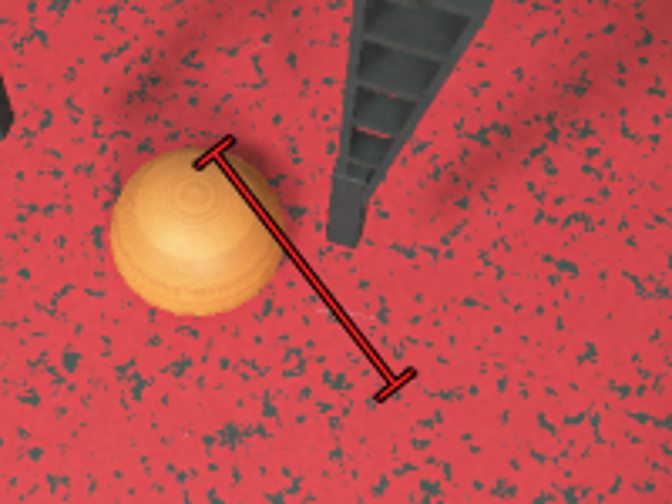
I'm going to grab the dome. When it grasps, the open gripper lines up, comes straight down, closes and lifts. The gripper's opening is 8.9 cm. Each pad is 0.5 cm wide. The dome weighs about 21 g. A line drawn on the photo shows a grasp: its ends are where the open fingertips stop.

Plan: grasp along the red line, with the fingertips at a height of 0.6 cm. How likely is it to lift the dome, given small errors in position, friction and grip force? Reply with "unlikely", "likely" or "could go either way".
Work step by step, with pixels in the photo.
Open fingertips: [214, 152] and [395, 385]
Way in: a finger hits the dome at [203, 148].
Answer: unlikely
